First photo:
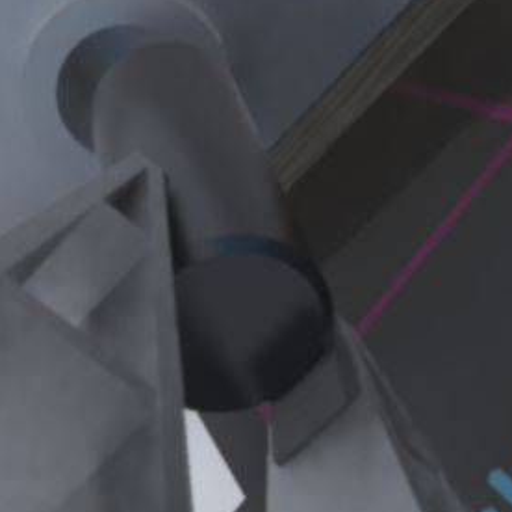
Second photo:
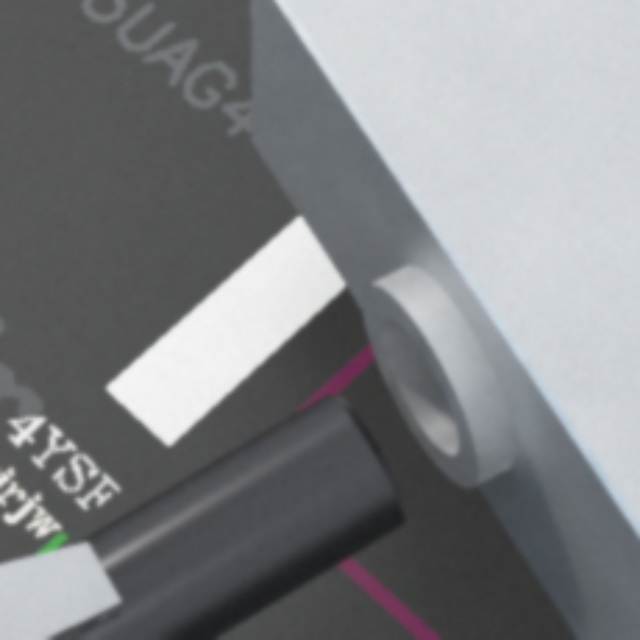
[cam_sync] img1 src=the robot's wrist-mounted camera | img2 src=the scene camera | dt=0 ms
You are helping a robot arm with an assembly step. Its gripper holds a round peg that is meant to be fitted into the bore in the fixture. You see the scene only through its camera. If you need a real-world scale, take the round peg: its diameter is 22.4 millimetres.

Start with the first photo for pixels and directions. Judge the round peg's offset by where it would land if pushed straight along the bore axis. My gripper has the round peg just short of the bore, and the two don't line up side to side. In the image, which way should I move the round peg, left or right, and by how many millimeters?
Left, 6 mm

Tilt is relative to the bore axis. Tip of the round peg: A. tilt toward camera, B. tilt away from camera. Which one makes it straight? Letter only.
B

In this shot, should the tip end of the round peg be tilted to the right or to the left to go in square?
It should be tilted to the right.

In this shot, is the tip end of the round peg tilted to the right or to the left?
It's tilted to the left.

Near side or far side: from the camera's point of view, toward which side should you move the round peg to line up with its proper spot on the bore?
Far side

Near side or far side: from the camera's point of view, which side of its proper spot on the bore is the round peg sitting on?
Near side

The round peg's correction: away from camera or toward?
Away from the camera.
